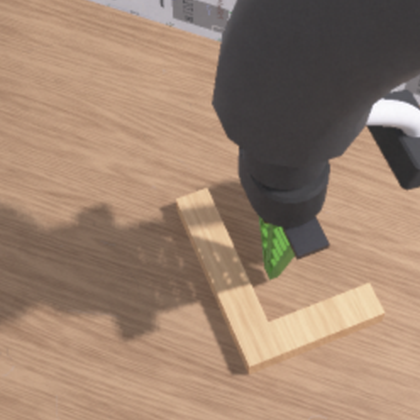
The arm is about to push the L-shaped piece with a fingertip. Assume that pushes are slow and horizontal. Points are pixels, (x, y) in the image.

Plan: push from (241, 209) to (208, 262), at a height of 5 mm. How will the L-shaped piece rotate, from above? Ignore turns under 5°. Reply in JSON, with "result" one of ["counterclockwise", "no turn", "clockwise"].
{"result": "counterclockwise"}
